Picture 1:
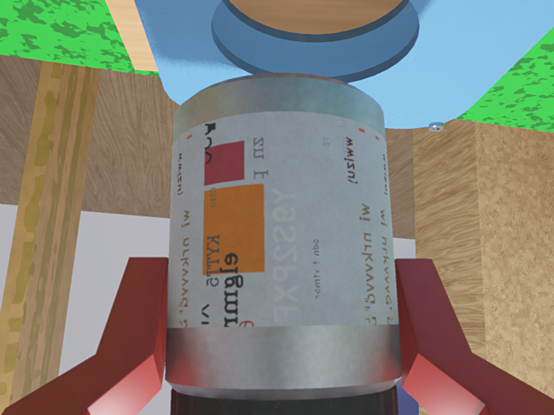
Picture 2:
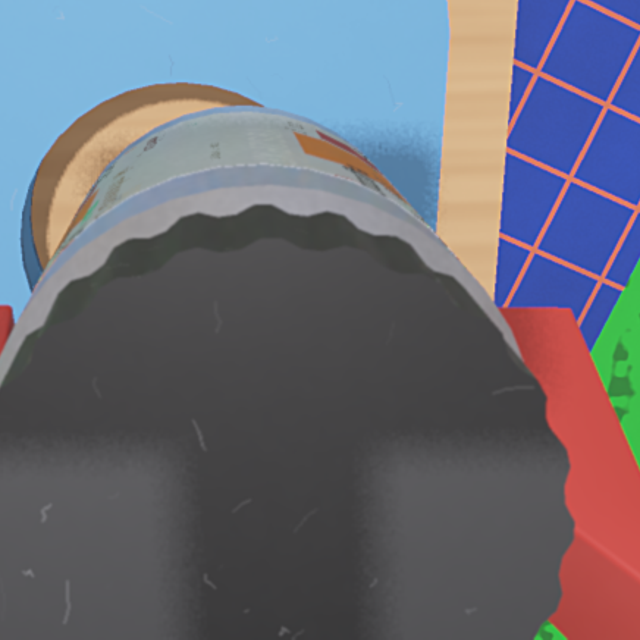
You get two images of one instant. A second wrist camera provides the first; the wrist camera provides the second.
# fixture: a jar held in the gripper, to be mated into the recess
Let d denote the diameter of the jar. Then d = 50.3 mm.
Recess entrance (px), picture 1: (313, 38)
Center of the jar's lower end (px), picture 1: (278, 118)
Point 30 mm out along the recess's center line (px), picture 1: (310, 149)
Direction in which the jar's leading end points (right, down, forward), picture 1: [-0.02, -0.97, 0.23]
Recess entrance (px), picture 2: (180, 240)
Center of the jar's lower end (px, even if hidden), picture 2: (240, 276)
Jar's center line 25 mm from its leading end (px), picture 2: (247, 332)
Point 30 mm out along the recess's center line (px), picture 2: (187, 292)
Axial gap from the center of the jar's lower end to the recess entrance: 22.5 mm
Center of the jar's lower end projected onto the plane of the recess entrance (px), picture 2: (228, 238)
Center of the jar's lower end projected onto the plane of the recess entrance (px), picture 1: (282, 36)

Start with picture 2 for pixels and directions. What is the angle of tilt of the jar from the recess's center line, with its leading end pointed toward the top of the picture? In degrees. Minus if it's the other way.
-0.1

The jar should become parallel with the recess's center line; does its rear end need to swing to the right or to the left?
Right

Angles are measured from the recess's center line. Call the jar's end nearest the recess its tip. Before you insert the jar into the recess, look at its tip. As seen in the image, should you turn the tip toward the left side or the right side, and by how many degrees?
The left side, 3.4 degrees

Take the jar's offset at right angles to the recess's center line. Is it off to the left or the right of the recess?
right

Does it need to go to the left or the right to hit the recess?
left
